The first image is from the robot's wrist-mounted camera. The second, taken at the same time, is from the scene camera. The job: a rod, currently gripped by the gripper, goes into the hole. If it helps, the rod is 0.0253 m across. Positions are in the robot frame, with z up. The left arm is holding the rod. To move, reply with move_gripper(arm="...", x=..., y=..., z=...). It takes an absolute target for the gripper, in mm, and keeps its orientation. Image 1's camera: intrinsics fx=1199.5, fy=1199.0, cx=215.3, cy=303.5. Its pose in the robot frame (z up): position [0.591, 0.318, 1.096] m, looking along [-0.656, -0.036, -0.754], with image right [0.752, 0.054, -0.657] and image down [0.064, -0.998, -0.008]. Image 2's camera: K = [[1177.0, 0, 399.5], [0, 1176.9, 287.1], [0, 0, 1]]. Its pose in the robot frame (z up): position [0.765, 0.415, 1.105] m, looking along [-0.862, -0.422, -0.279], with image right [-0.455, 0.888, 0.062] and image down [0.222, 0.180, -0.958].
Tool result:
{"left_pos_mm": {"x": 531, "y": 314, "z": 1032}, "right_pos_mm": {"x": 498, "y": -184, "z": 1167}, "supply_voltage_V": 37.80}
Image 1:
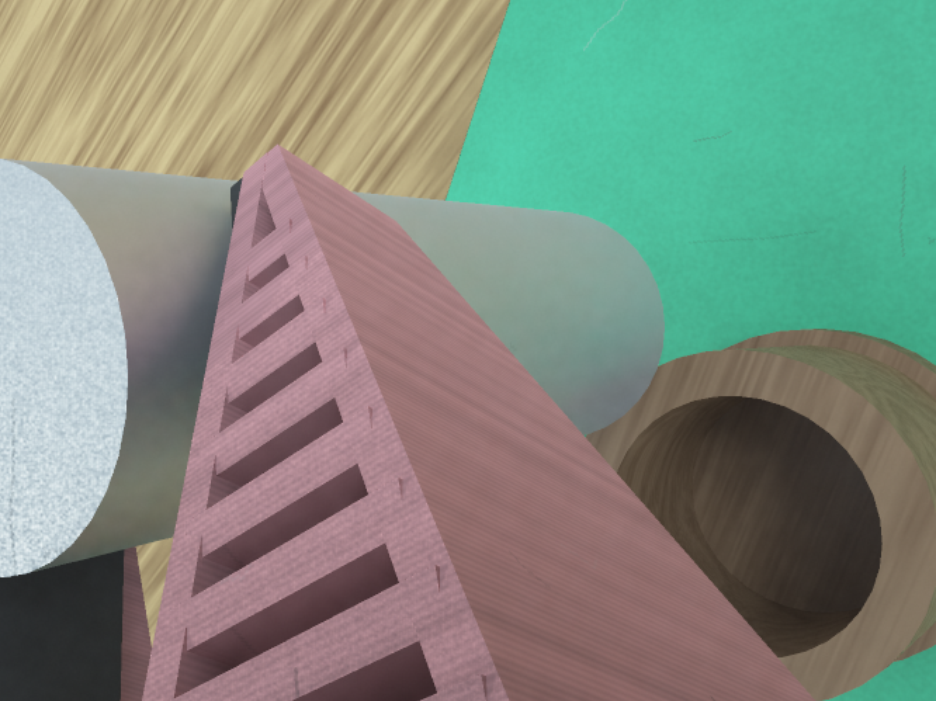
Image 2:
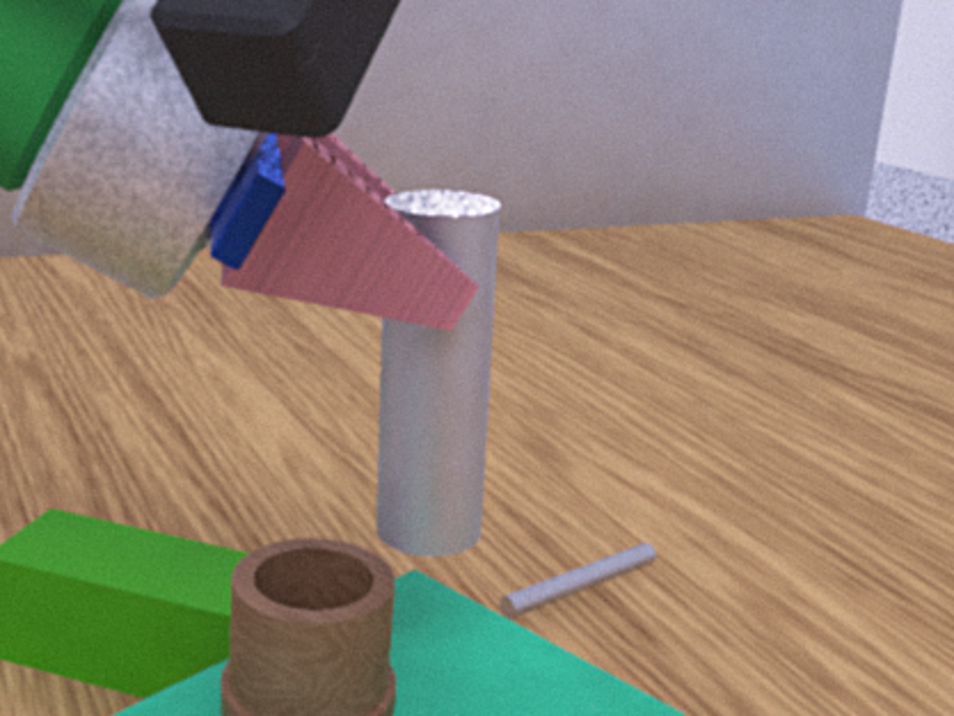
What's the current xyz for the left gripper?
{"x": 531, "y": 314, "z": 1032}
